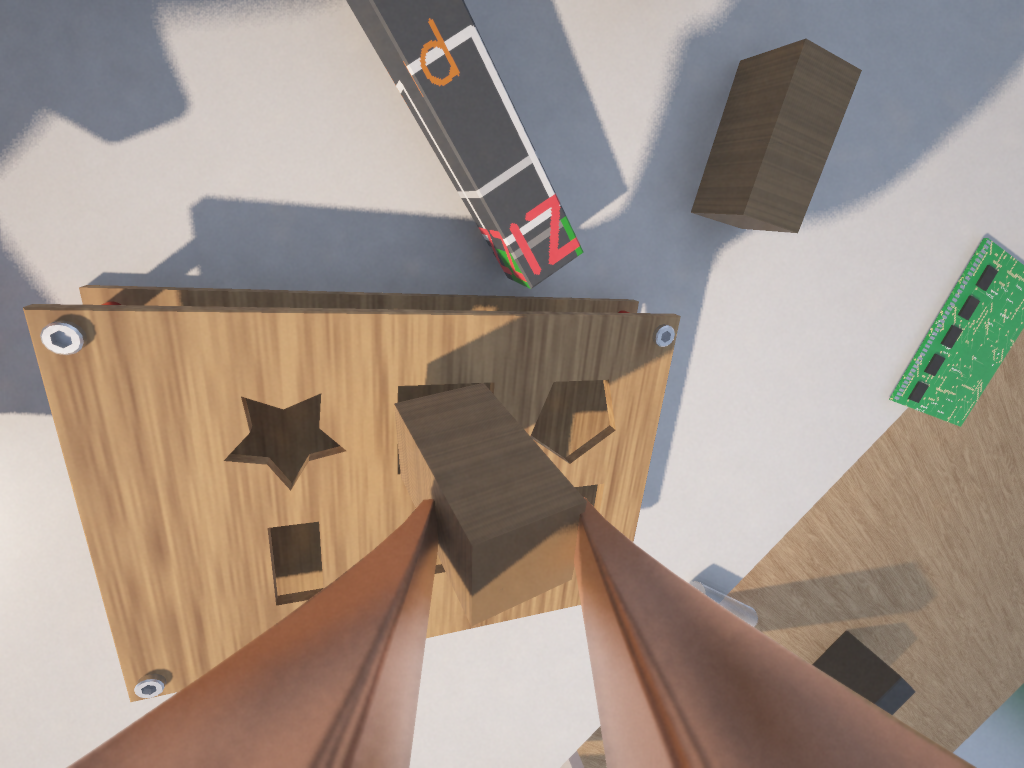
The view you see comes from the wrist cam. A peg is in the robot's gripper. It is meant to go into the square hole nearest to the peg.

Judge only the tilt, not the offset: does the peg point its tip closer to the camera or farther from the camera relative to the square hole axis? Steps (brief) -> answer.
If it were straight, the peg would be seen about 28° from end-on
It's seen about 42° from end-on
Its rear end leans 42 - 28 = 14° farther from the camera, so its tip points closer to the camera
Answer: Closer

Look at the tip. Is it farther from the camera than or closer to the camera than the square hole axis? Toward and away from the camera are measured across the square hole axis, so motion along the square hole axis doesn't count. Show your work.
Tip at [441, 430], square hole at [446, 428]
Gap along the axis ≈ 4.1 mm
Pushed straight in, it lands at [438, 423]
Its miss has a component of 7.7 px closer to the camera
Scale that way ≈ 3.39 px/mm
Offset = 7.7 / 3.39 = 2.3 mm
Answer: Closer

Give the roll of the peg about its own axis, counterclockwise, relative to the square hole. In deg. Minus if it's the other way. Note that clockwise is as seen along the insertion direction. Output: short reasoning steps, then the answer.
Across its tip, its midline runs from [397, 442] to [482, 419]
Matched to the square hole, that would run from [397, 437] to [482, 423]
So it's rolled about 7° counterclockwise
Answer: 7

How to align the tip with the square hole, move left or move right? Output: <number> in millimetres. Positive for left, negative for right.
-1.2

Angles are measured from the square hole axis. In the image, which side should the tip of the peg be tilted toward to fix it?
Right

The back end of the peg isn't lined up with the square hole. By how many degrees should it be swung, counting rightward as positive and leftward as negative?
-6°

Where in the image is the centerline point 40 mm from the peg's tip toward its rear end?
[518, 549]

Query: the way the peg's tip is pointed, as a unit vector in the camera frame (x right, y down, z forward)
[-0.47, -0.49, 0.73]

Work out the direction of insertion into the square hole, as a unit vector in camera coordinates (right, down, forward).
[-0.32, -0.35, 0.88]

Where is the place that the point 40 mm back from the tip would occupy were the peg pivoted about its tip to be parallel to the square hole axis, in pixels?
[485, 528]
